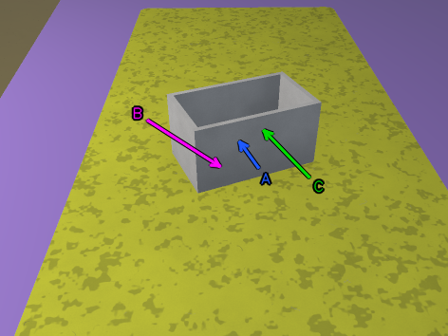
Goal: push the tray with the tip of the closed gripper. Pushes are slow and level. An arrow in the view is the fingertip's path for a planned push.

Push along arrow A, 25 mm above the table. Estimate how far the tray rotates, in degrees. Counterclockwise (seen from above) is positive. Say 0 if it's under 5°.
-12
